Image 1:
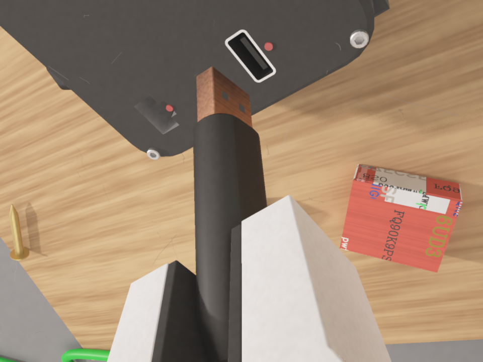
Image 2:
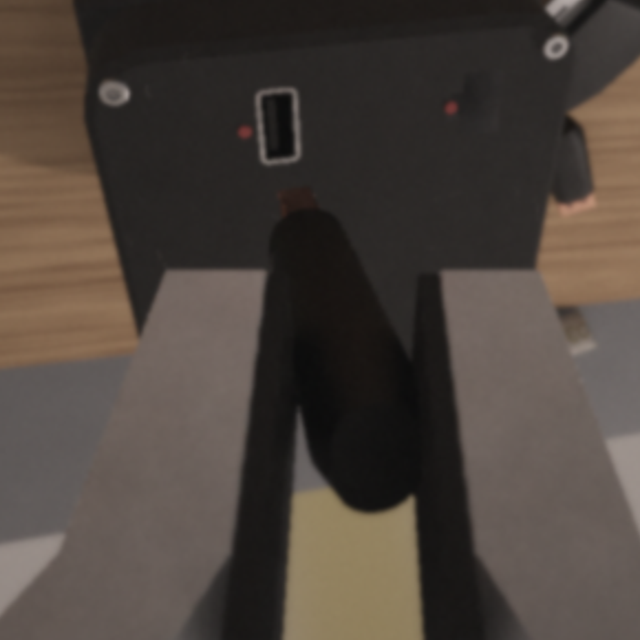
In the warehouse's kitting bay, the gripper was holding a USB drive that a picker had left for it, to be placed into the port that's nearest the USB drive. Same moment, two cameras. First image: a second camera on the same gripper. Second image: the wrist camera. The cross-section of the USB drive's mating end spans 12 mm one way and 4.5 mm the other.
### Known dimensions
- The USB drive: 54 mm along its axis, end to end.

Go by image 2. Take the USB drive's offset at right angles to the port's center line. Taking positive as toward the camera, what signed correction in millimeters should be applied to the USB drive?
+4.9 mm
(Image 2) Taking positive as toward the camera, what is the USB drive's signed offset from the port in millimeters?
-4.9 mm
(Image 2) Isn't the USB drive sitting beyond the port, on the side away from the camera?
Yes
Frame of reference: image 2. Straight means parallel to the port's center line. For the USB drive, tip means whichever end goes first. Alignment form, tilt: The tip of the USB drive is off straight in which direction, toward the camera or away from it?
The tip is off straight by 20° away from the camera.
